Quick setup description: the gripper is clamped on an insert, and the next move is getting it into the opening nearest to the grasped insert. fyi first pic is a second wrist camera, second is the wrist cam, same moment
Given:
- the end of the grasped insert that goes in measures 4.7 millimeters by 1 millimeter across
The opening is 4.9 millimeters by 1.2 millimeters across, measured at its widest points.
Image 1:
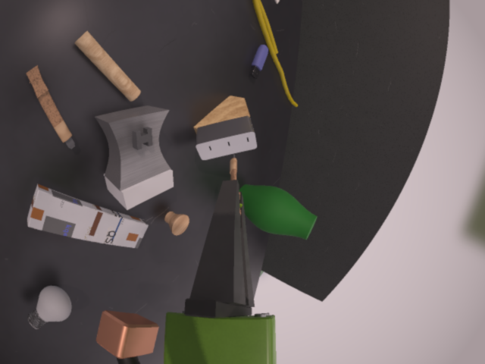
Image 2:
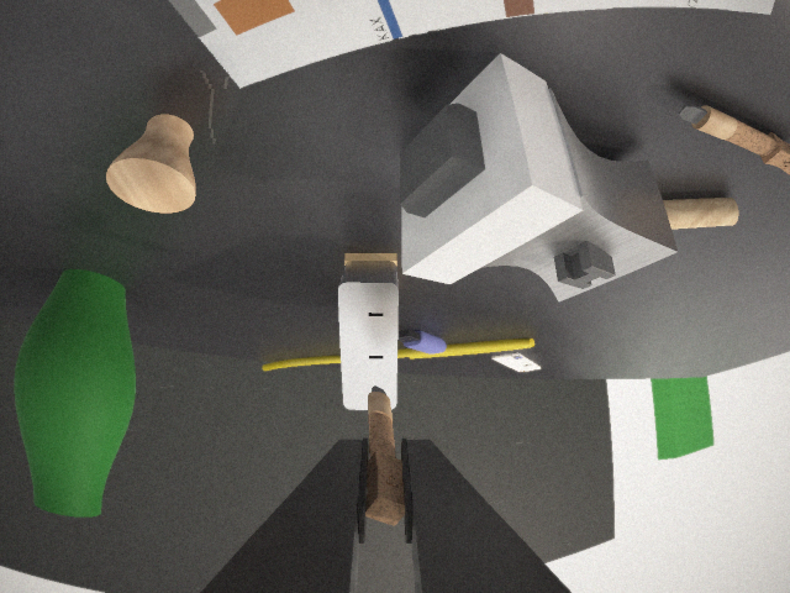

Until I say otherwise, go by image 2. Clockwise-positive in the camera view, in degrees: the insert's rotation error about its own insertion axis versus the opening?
29.5°

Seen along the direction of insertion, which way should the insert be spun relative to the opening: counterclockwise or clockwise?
It should be spun counterclockwise.

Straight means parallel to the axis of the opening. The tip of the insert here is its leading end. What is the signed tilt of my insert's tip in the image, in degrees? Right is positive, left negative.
-2.3°

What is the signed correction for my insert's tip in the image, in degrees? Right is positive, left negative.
2.3°

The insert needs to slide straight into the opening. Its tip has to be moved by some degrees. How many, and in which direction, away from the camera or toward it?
5.3 degrees, toward the camera.

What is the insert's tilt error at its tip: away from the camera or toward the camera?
The tip is off by 5.3° away from the camera.

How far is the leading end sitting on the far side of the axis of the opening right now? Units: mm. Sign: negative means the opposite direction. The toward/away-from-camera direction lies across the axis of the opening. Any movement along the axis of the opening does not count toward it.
2.3

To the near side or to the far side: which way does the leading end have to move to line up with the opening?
near side

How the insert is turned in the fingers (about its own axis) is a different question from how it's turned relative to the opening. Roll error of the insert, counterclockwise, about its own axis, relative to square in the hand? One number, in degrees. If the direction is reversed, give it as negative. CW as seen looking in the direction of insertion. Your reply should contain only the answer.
-29.4
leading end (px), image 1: (233, 155)
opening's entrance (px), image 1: (228, 143)
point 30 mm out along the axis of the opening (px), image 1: (232, 170)
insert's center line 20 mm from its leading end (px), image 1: (233, 174)
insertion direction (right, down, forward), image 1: [-0.14, -0.78, 0.61]
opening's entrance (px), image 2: (375, 357)
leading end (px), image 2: (378, 388)
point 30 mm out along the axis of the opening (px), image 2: (373, 409)
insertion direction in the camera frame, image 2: [-0.03, -0.34, 0.94]
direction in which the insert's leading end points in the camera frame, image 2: [-0.08, -0.26, 0.96]
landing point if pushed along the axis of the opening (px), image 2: (379, 362)
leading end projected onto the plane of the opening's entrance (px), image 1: (231, 142)

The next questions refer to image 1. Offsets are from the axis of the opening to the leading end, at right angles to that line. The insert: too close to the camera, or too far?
Too close

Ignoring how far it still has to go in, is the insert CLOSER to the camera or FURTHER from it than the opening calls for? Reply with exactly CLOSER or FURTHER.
CLOSER
